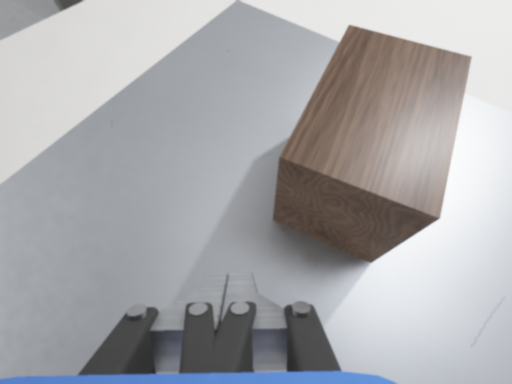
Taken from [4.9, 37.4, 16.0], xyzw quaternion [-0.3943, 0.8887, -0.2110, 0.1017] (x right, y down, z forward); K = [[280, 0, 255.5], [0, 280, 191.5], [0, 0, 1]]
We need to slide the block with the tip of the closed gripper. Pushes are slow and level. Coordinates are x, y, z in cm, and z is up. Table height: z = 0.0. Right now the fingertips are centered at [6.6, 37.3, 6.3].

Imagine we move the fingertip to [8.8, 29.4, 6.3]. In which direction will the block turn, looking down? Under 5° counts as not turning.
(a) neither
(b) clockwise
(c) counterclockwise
b

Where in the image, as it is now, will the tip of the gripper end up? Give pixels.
[336, 124]

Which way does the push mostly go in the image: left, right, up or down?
up

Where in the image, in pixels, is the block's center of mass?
[360, 147]

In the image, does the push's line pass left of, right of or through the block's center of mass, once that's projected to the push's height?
Left of it
